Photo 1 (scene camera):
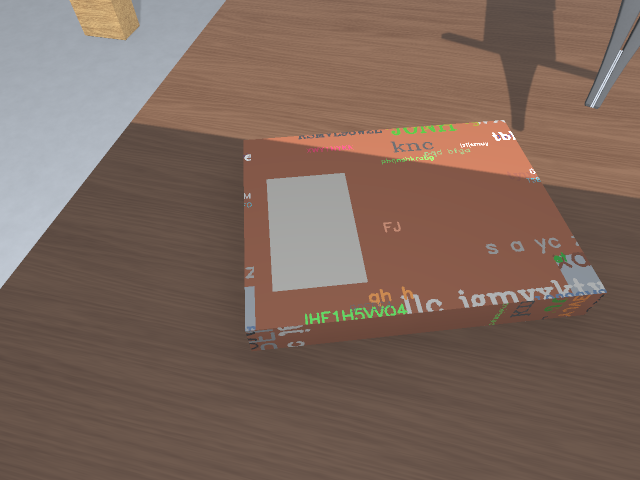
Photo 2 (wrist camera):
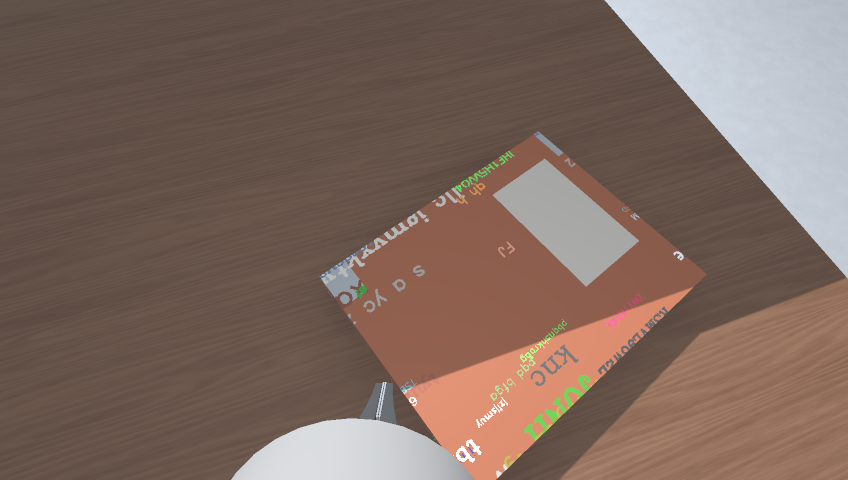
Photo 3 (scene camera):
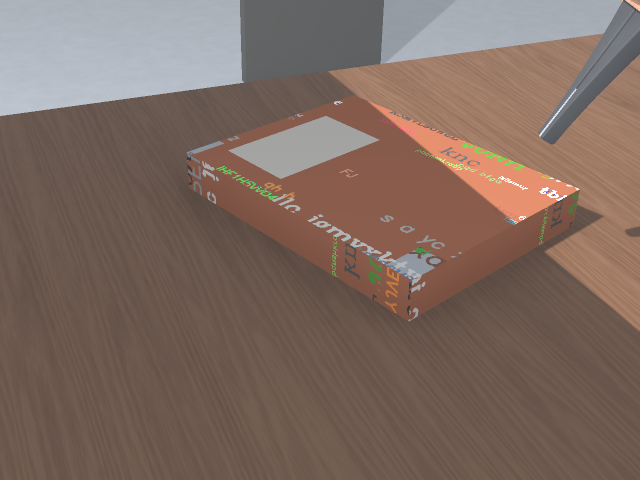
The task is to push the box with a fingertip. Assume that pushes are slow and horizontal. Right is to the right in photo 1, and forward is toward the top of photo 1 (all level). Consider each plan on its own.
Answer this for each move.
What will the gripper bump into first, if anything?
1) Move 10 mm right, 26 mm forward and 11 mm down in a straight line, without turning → Nothing
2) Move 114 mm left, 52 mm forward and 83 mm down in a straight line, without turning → The box
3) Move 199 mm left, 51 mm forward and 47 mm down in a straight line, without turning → Nothing
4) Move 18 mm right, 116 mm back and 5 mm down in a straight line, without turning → Nothing
